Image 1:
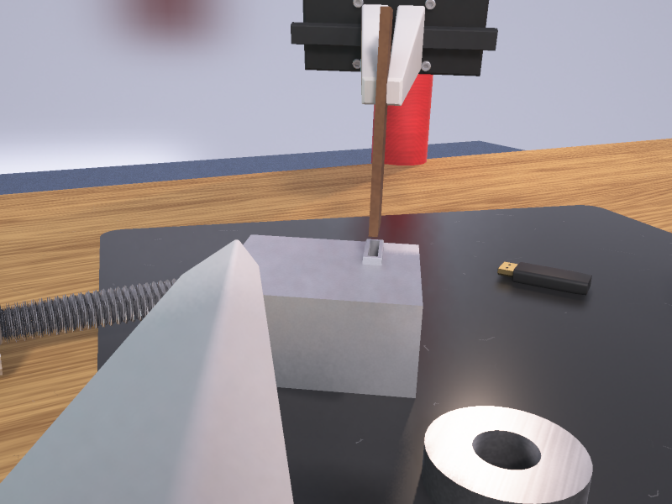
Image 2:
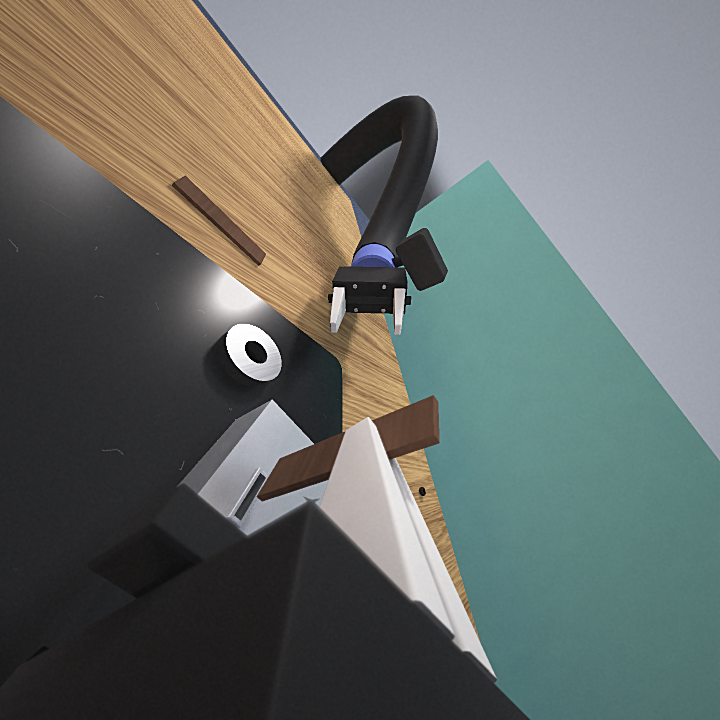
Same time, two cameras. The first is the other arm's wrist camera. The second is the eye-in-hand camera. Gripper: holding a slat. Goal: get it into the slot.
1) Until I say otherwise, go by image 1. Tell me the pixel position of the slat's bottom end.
[374, 229]

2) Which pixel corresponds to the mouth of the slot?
[373, 247]

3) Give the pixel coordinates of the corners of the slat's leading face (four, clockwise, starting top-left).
[372, 222], [380, 223], [377, 237], [368, 236]

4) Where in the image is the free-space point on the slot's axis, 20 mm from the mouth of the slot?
[376, 203]

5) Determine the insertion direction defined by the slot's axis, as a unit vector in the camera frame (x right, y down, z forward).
[-0.03, 0.95, 0.31]

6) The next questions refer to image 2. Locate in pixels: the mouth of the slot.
[251, 495]

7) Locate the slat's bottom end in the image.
[271, 478]

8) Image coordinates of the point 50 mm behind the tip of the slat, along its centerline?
[351, 448]

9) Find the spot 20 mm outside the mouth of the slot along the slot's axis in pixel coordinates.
[279, 485]

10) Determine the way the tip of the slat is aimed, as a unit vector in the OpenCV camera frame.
[-0.81, 0.41, 0.42]

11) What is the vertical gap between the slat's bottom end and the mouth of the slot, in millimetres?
10.1 mm

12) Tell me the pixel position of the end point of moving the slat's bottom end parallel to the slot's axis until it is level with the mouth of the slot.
[257, 483]

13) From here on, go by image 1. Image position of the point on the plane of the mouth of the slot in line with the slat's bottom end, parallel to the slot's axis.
[373, 252]

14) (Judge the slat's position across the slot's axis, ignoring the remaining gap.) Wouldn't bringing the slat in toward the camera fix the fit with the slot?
No

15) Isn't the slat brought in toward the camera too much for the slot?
Yes
